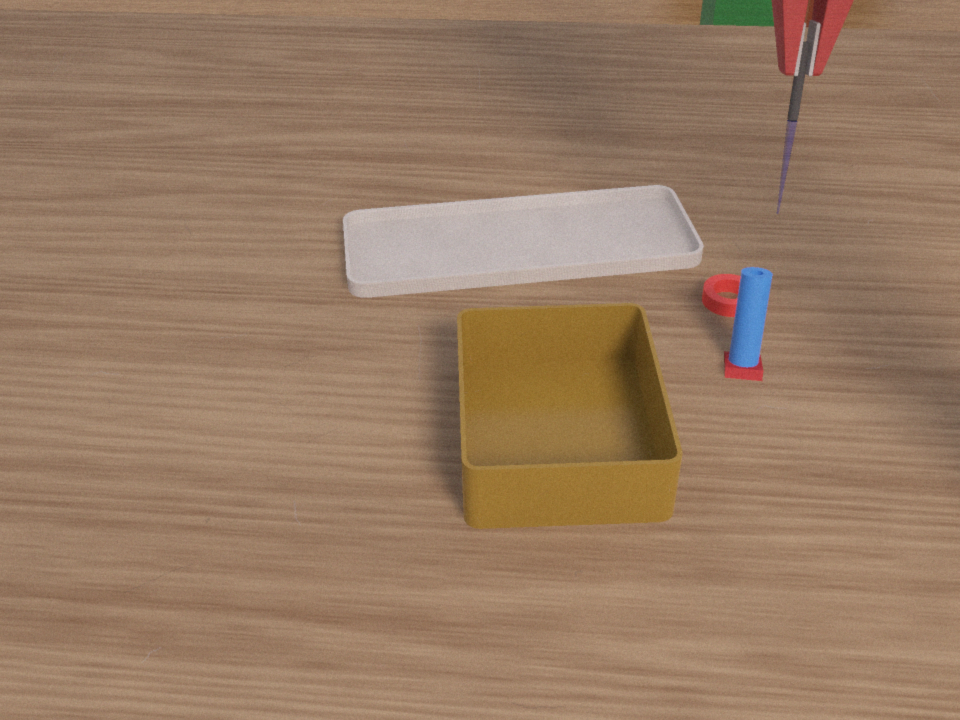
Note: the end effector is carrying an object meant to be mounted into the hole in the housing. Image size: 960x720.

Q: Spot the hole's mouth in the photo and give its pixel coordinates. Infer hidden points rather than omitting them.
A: (756, 272)

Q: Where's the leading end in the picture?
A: (777, 213)

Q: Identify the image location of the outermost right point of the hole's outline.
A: (763, 273)

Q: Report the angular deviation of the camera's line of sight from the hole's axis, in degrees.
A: 69

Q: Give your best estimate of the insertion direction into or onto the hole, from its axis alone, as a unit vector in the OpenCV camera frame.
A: [-0.03, 0.90, 0.44]

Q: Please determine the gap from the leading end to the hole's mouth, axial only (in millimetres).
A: 42.3

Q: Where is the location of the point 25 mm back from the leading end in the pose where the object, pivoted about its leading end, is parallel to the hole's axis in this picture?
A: (784, 169)

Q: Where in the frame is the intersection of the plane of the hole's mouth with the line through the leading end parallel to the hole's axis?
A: (766, 285)

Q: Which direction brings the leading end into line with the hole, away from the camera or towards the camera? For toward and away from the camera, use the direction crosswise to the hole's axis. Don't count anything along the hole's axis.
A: Away

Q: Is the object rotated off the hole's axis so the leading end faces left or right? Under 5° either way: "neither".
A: neither
